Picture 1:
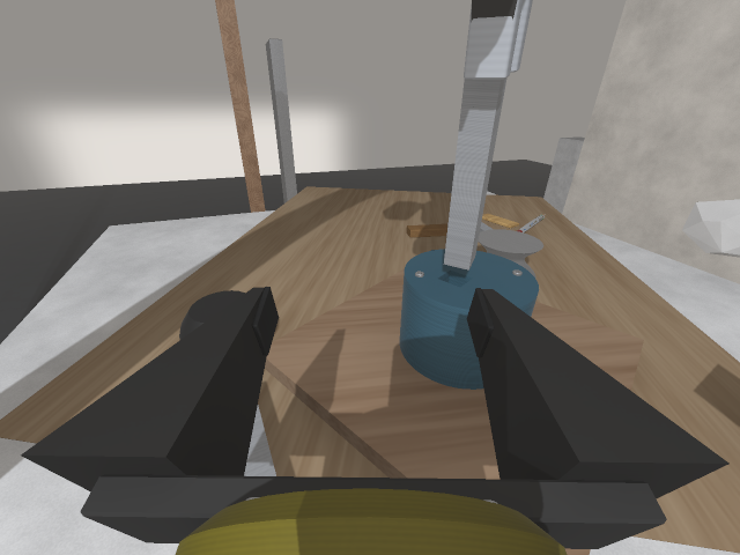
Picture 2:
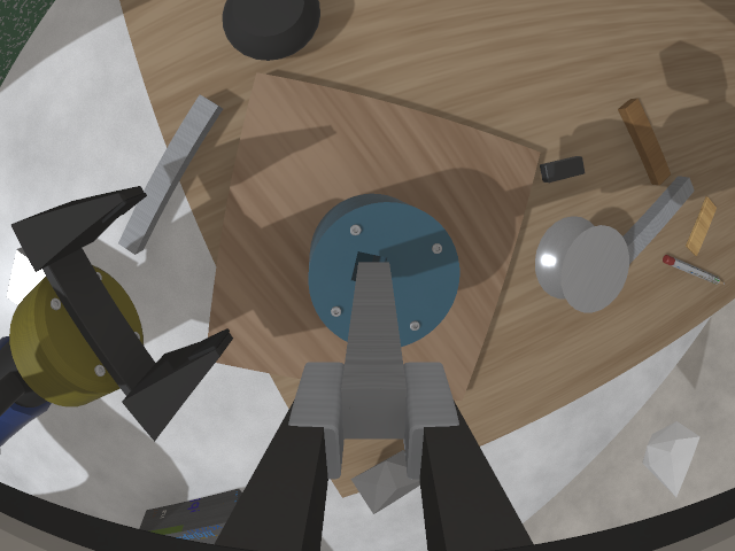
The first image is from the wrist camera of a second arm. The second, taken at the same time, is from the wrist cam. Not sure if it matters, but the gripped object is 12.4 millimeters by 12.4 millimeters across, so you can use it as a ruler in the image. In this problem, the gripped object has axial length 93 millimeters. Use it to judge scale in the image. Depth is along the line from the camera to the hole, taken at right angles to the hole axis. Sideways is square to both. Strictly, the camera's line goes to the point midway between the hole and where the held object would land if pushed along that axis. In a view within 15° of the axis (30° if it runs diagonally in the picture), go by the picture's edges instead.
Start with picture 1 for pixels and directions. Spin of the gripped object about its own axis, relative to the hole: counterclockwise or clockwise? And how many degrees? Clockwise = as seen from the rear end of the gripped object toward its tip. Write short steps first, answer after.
Across its tip, its midline runs from [447, 257] to [472, 263]
Matched to the hole, that would run from [448, 256] to [471, 265]
So it's rolled about 14° counterclockwise
Final answer: 14 deg counterclockwise

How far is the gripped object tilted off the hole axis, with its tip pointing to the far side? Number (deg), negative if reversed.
8

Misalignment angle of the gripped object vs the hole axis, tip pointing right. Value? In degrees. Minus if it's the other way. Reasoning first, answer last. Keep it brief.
Tip at [459, 260]
50 mm back along its center line: [474, 158]
If it were straight, that would be at [476, 154]
The difference has a component of 1.1 px left
At about 2.49 px/mm, that's 1.1 / 2.49 = 0.4 mm
Its rear end leans asin(0.4 / 50) = 0° that way
Final answer: 0

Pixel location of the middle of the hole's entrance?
[455, 278]

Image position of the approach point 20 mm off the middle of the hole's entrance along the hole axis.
[460, 242]

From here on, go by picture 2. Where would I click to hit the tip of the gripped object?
[373, 276]

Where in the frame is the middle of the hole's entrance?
[369, 269]

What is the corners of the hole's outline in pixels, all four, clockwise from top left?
[358, 251], [387, 257], [380, 286], [350, 280]

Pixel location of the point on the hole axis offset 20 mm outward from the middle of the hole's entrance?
[375, 282]

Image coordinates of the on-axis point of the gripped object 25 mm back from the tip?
[373, 297]

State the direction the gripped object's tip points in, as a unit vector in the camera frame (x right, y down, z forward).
[0.00, -0.29, 0.96]

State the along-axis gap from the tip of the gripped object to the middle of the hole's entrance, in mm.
9.9

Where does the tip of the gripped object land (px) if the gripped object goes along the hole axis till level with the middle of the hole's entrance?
[370, 270]

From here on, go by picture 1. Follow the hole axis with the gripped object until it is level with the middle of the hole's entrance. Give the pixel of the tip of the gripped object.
[456, 278]
